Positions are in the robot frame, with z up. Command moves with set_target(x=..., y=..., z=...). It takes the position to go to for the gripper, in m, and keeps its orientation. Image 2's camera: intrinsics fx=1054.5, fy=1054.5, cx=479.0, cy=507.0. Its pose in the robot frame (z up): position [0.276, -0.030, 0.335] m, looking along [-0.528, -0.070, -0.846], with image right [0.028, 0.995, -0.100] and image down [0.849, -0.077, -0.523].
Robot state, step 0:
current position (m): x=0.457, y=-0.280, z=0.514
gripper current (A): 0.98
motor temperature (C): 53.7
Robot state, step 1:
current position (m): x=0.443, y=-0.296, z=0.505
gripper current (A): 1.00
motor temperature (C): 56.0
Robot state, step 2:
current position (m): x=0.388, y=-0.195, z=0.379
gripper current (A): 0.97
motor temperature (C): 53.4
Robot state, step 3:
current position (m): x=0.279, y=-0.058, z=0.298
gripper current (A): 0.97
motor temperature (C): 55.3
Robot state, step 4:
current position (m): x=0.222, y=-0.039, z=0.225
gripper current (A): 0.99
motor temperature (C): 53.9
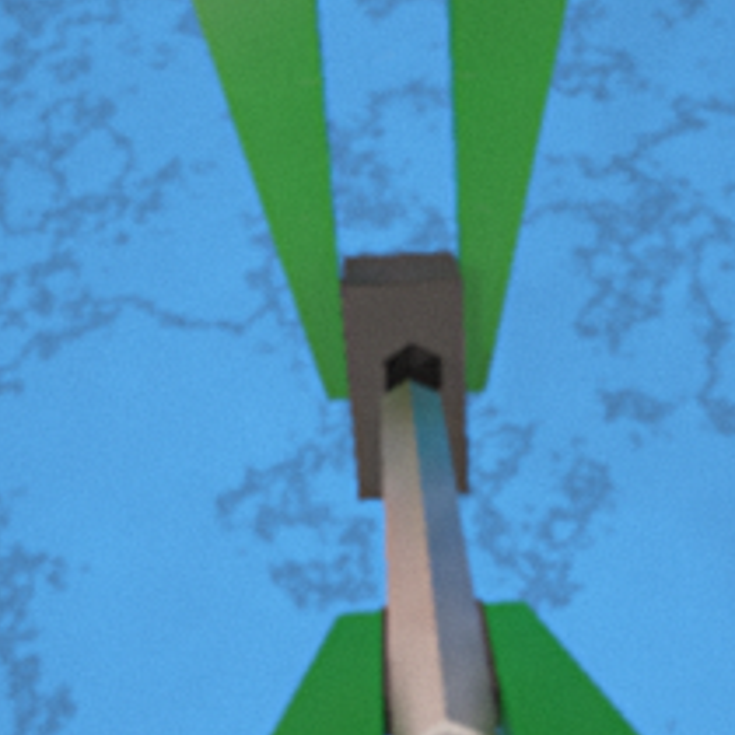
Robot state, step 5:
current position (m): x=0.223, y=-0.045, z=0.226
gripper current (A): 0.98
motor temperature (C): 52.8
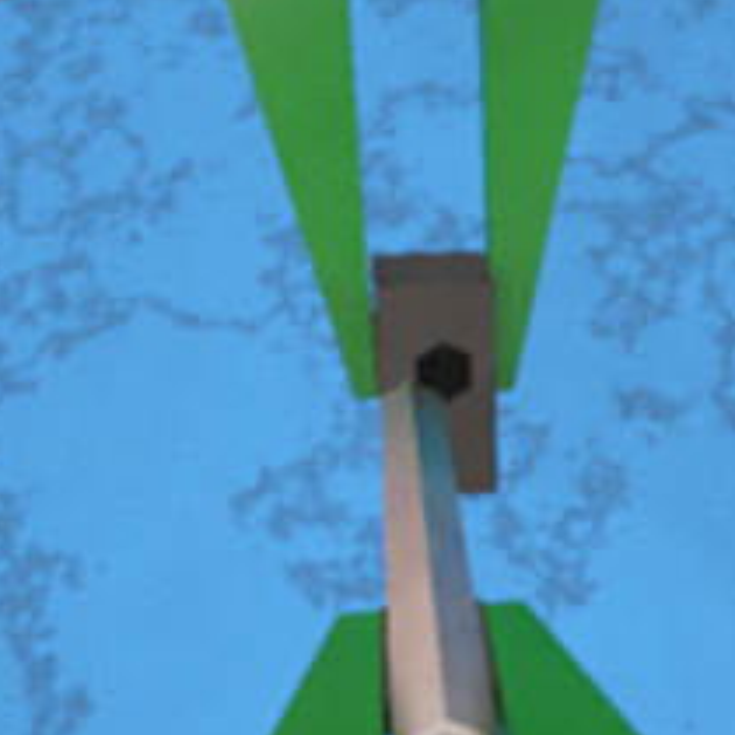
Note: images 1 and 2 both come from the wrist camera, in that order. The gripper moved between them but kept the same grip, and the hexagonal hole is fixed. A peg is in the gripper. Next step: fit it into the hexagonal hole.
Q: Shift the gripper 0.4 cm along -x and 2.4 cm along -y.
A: set_target(x=0.219, y=-0.069, z=0.226)
